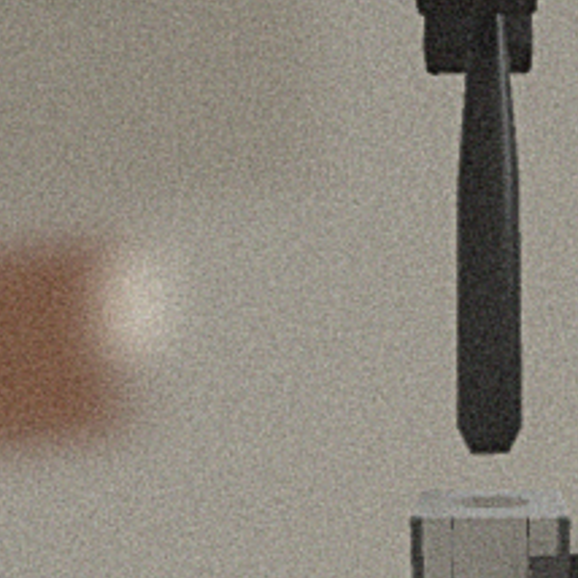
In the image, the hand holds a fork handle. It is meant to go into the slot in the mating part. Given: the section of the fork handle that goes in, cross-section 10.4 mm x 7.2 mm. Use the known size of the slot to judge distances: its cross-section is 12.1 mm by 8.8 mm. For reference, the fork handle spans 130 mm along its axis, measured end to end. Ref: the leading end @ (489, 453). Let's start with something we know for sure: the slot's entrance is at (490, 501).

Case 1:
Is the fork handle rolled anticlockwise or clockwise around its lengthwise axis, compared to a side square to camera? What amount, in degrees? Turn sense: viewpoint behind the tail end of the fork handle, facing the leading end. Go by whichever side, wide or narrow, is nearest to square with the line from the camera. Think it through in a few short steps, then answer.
Across its leading end, its midline runs from (471, 454) to (508, 452)
Square to the camera, that would run from (469, 453) to (510, 453)
So it's rolled about 27° clockwise
Final answer: 27° clockwise
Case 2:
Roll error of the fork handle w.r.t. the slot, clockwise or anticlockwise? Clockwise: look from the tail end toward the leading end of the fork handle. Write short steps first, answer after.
Across its leading end, its midline runs from (471, 454) to (508, 452)
Matched to the slot, that would run from (469, 453) to (510, 453)
So it's rolled about 27° clockwise
Final answer: clockwise
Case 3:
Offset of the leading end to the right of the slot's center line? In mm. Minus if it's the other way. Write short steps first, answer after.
Leading end at (489, 453), slot at (490, 501)
Gap along the axis ≈ 7.5 mm
Pushed straight in, it lands at (489, 500)
Its miss has a component of 0.5 px to the left
Scale that way ≈ 6.44 px/mm
Offset = 0.5 / 6.44 = 0.1 mm
Final answer: -0.1
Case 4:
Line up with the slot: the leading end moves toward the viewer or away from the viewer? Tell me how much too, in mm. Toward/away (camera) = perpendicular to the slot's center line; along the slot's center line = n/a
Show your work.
Leading end at (489, 453), slot at (490, 501)
Gap along the axis ≈ 7.5 mm
Pushed straight in, it lands at (489, 500)
Its miss has a component of 0.9 px away from the viewer
Scale that way ≈ 1.34 px/mm
Offset = 0.9 / 1.34 = 0.7 mm
Final answer: 0.7 mm toward
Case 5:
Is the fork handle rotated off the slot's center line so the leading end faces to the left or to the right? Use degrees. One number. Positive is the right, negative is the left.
0
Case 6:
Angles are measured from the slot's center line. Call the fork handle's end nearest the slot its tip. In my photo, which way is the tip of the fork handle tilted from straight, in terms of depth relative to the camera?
Toward the camera
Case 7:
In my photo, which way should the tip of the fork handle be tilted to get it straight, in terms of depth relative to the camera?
Away from the camera
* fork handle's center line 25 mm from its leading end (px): (488, 297)
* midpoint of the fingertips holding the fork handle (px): (477, 31)
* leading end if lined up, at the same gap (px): (490, 453)
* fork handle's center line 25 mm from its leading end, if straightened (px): (489, 291)
